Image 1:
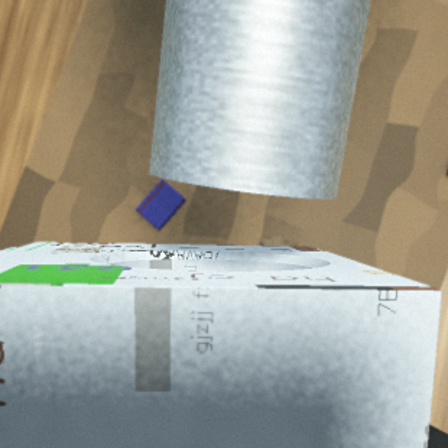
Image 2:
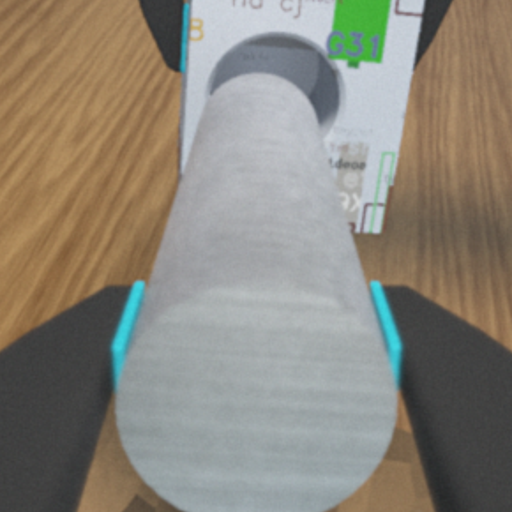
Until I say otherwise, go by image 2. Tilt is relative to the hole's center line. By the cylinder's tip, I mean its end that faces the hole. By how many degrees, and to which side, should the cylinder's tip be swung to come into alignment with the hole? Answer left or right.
3.3 degrees, left
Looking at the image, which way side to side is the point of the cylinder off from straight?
Right
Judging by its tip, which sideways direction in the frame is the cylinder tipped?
Right
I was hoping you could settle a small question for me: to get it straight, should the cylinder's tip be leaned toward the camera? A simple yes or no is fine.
Yes
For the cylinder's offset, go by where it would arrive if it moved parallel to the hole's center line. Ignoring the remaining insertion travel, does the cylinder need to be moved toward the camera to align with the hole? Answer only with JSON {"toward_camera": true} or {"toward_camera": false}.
{"toward_camera": true}
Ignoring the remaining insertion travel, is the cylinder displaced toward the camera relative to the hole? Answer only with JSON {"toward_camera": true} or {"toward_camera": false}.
{"toward_camera": false}
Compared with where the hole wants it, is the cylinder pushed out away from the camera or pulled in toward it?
Pushed out
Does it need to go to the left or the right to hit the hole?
right
